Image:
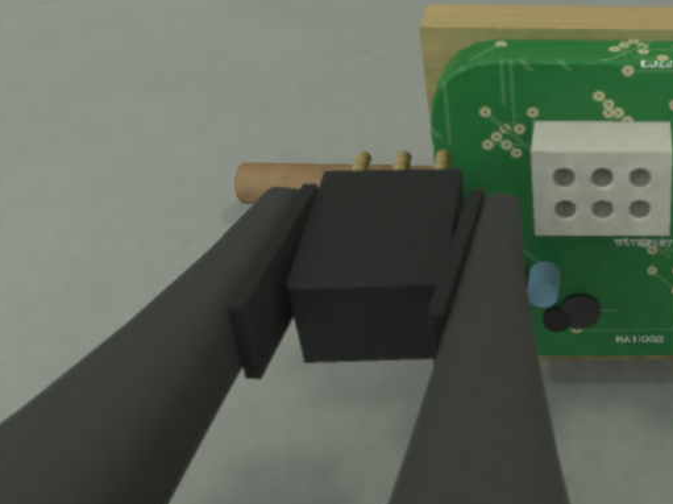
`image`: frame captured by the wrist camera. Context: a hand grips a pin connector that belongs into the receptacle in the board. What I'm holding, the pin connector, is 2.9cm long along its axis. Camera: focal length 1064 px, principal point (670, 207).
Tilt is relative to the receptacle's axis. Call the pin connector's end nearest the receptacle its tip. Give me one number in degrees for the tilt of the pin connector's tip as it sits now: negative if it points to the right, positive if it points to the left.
+3°
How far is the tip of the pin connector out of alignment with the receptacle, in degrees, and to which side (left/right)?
3 degrees, left
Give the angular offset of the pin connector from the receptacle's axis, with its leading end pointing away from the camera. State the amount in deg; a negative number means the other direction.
-1
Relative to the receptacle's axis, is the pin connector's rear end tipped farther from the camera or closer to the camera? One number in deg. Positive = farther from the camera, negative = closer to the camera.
+1
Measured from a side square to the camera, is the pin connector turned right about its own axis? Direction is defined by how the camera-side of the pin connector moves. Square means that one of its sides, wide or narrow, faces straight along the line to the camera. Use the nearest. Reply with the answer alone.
No
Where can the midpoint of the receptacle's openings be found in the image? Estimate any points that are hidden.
(602, 194)
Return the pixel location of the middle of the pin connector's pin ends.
(406, 173)
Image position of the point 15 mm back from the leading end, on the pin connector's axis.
(390, 243)
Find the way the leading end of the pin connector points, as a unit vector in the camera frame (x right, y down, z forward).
[-0.08, -0.58, 0.81]
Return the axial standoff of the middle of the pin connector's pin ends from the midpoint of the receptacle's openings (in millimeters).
2.6
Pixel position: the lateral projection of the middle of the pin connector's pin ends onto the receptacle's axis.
(601, 205)
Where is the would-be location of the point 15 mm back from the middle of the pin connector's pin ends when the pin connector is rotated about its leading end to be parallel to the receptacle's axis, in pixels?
(384, 240)
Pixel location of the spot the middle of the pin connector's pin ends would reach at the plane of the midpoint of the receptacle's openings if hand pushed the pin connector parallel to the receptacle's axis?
(409, 163)
